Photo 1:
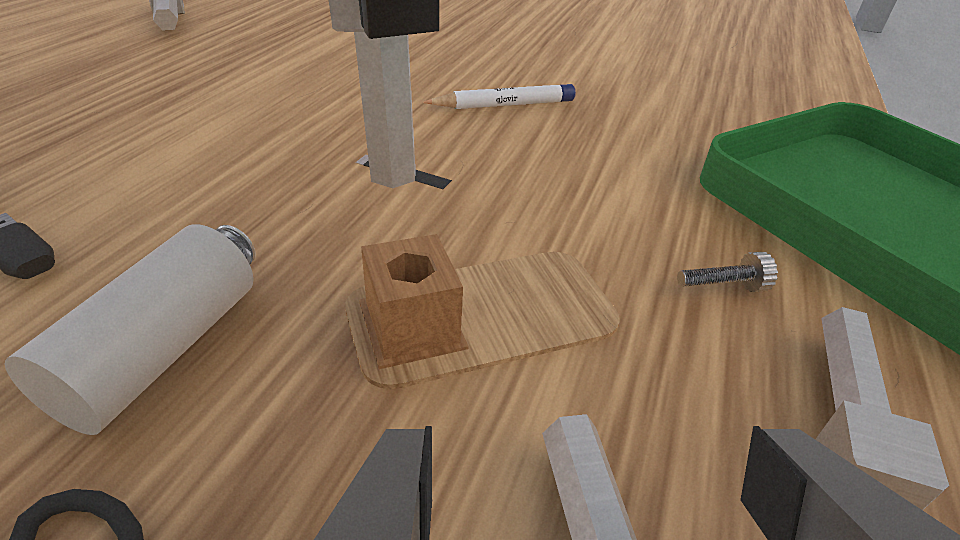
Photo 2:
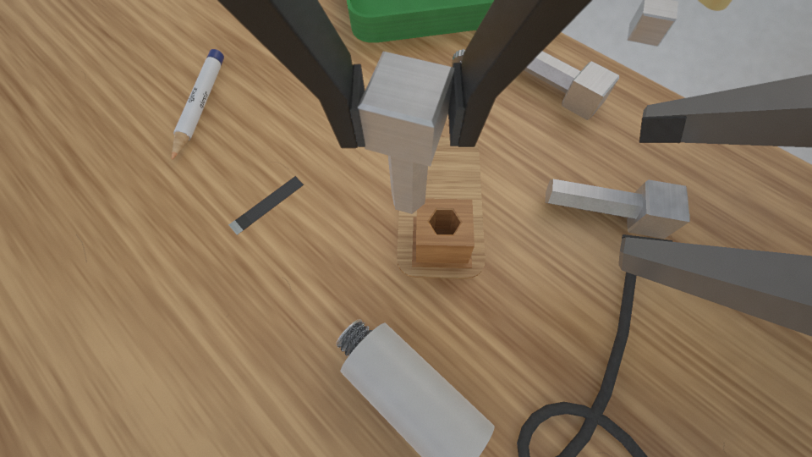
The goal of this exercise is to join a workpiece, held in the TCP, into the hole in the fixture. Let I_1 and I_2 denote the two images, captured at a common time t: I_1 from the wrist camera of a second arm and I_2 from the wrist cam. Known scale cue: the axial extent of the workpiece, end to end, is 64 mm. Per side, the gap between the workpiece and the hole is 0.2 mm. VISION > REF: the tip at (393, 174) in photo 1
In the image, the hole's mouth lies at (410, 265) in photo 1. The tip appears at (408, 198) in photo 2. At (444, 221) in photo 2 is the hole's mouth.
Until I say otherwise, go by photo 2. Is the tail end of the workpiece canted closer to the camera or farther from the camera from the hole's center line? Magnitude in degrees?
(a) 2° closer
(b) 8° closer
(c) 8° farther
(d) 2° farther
a
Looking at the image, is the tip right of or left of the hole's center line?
Left
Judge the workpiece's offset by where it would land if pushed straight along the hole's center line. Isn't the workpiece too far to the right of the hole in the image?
No
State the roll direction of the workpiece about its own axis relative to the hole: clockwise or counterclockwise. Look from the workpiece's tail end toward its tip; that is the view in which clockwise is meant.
Clockwise
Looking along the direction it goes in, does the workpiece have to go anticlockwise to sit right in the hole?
Yes
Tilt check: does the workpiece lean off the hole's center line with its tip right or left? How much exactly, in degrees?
1° left
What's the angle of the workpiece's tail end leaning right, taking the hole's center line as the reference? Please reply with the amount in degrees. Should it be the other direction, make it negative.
1
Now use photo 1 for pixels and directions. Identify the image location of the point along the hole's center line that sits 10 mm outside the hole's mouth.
(409, 238)
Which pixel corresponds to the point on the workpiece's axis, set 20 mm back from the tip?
(388, 110)
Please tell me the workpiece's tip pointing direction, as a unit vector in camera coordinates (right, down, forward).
[-0.03, 0.75, 0.66]
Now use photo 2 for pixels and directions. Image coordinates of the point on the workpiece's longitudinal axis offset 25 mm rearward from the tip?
(407, 166)
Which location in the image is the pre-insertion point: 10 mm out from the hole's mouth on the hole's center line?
(446, 211)
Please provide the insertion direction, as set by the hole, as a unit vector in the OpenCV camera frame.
[0.02, 0.42, 0.91]
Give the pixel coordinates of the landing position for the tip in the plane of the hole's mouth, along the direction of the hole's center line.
(409, 221)
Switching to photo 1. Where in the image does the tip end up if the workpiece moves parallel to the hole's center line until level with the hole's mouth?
(396, 233)
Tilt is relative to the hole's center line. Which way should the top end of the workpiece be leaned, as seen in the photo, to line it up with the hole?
Right
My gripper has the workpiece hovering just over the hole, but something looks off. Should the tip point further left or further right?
Further left.
